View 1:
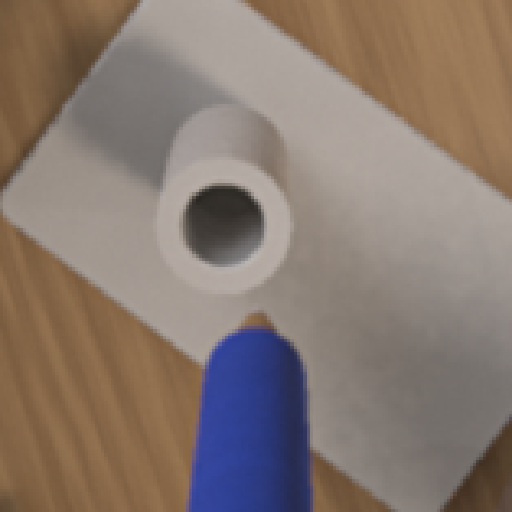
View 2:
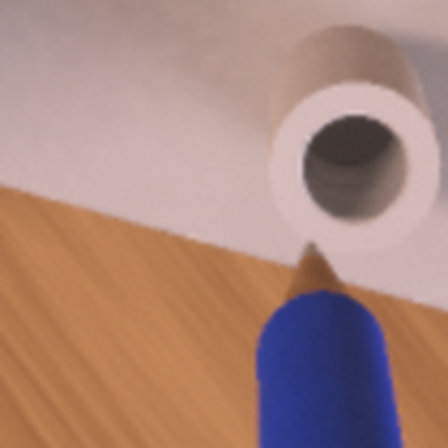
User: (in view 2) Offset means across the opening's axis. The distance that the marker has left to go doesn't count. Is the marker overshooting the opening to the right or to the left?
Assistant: left
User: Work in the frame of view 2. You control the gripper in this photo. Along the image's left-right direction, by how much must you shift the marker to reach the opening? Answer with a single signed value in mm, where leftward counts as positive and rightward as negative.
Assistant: -5.4 mm
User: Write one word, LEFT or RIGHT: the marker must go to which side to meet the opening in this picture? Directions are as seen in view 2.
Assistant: RIGHT
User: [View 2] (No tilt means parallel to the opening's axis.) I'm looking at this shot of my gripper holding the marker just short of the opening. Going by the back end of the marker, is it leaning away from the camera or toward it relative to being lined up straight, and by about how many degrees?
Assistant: Away from the camera, 4°
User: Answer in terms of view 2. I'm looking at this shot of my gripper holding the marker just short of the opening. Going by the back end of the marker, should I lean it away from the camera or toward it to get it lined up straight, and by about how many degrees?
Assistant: Toward the camera, 4°
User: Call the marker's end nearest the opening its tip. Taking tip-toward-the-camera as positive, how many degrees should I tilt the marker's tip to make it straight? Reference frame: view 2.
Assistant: -4 degrees
